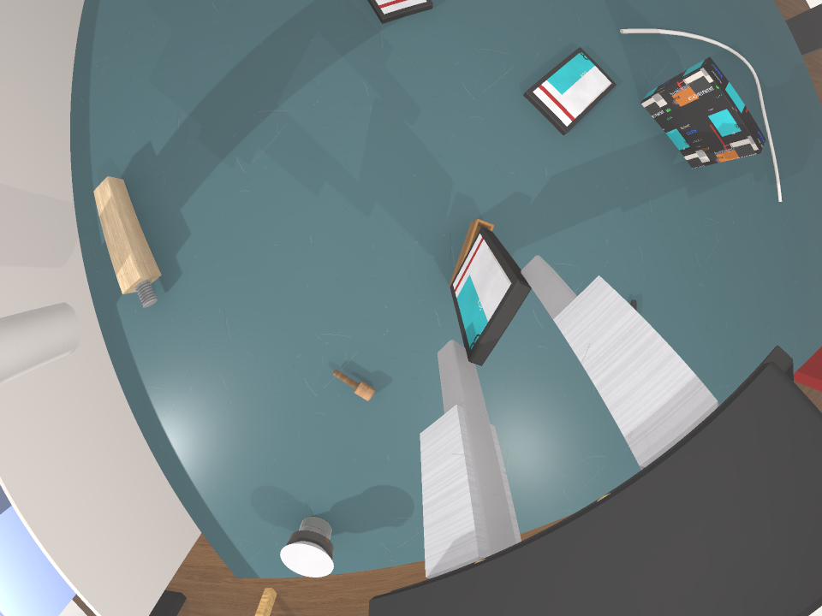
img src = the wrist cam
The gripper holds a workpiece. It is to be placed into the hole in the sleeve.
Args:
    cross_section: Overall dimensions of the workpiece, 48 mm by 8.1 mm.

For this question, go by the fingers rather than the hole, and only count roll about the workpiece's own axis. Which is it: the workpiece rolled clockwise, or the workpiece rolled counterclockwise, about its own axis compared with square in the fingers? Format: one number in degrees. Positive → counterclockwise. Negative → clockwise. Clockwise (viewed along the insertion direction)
16
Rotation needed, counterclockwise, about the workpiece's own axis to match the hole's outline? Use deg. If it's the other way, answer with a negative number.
4
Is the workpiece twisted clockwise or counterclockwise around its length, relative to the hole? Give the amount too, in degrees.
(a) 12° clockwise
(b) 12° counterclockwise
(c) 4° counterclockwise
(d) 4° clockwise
d
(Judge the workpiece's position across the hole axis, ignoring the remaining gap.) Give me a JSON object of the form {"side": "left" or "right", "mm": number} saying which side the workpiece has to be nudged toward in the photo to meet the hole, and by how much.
{"side": "right", "mm": 4.4}
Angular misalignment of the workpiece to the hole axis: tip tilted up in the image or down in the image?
Up
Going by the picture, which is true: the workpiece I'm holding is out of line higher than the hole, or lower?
lower
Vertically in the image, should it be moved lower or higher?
Higher
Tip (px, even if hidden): x=470, y=259
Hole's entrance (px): x=474, y=256
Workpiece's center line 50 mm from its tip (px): x=484, y=291
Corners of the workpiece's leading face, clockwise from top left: x=481, y=227, x=489, y=231, x=459, y=288, x=451, y=285
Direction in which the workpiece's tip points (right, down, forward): [-0.02, -0.49, 0.87]
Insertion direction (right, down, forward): [-0.03, -0.16, 0.99]
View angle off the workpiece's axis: 23°
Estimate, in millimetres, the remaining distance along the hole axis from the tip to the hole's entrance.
Can't tell exactly from nearly end-on: probably 0 to 16 mm. A side view would help.
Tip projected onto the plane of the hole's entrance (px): x=468, y=258
